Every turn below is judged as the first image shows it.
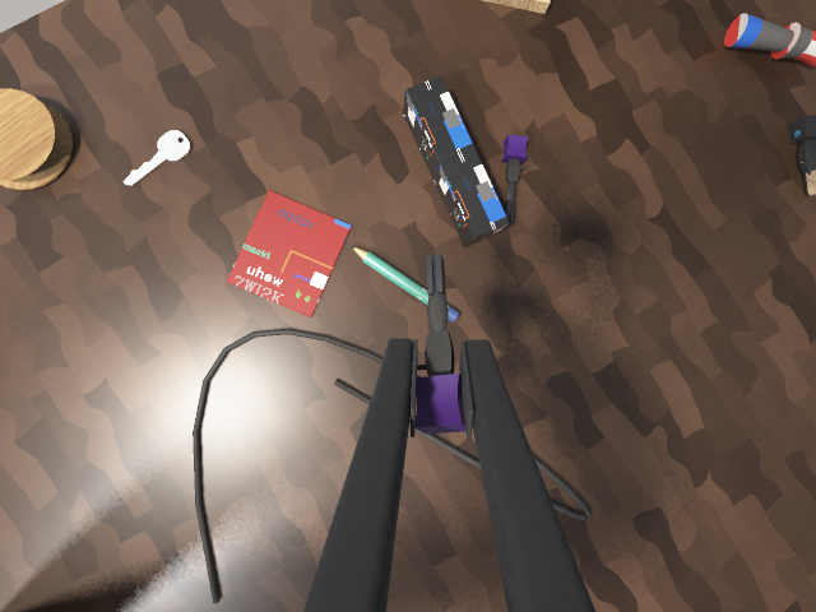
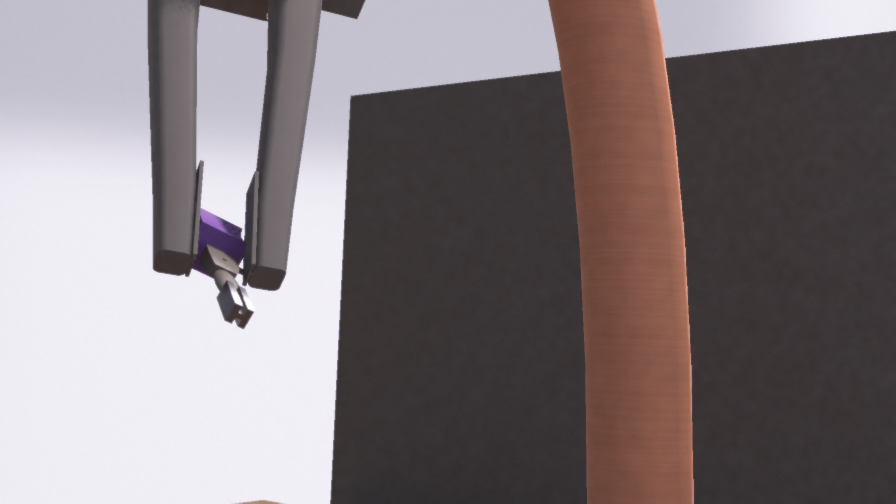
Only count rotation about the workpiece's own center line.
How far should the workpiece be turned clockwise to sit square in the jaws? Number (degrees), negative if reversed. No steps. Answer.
17

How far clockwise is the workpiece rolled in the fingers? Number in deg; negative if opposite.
-17

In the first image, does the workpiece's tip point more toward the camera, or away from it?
Away
